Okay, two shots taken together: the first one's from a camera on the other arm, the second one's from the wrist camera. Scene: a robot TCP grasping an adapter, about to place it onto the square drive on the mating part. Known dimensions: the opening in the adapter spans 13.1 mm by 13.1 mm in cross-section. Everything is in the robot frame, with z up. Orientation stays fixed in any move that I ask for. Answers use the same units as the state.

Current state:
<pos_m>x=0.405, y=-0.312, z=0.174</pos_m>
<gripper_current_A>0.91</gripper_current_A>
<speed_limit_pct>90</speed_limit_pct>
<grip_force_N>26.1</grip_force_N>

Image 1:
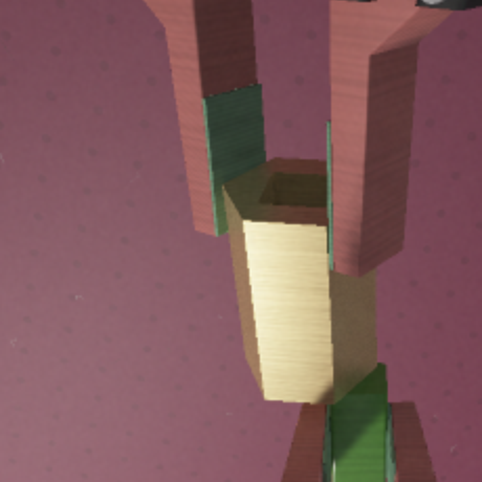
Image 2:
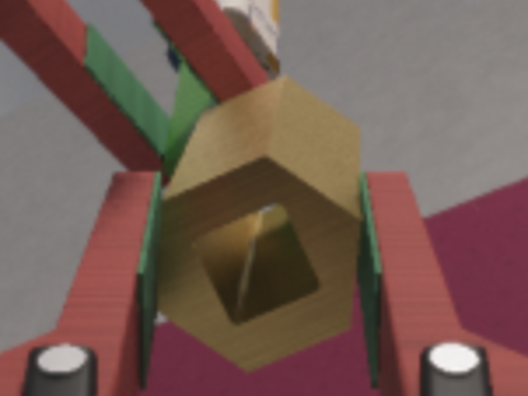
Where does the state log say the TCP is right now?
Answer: x=0.405, y=-0.312, z=0.174
